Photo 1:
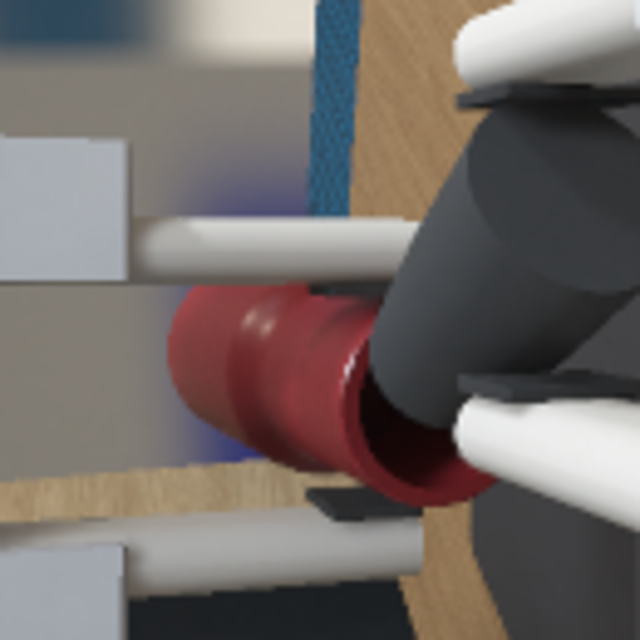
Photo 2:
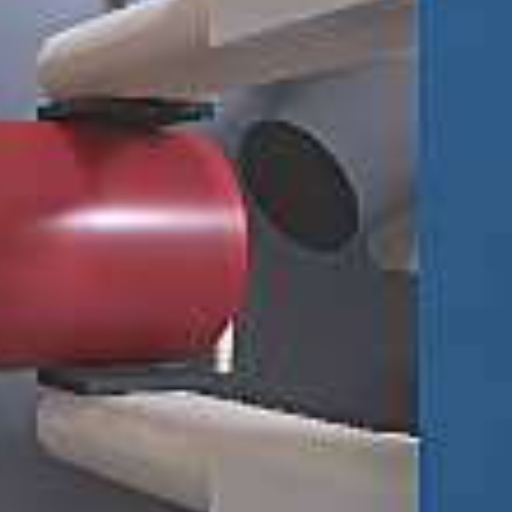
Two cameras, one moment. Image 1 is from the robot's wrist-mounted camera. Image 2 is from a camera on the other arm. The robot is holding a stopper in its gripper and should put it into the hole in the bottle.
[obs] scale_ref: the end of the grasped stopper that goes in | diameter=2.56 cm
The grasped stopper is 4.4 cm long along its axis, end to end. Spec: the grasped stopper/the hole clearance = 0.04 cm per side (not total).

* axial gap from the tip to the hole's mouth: 15.5 mm
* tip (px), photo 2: [296, 187]
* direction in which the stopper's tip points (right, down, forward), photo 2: [-0.75, 0.51, -0.41]
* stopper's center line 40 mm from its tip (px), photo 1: [561, 207]
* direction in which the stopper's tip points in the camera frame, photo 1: [-0.35, 0.53, 0.77]
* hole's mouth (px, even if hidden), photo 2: [178, 245]
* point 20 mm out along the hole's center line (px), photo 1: [495, 419]
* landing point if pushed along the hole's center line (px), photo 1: [401, 350]
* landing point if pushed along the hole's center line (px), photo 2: [204, 184]
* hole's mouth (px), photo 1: [439, 402]
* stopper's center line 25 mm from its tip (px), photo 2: [409, 103]
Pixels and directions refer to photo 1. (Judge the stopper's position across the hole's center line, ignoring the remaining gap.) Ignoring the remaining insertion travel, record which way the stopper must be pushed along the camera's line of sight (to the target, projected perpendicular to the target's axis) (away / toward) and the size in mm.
Away, 8.3 mm
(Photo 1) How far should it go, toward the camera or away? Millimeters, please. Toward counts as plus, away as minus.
-8.3 mm
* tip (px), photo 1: [440, 359]
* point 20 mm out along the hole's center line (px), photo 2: [293, 245]
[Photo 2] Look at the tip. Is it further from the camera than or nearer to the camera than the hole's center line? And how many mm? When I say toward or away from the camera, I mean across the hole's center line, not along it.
nearer, 6.2 mm
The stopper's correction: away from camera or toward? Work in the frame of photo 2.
Away from the camera.
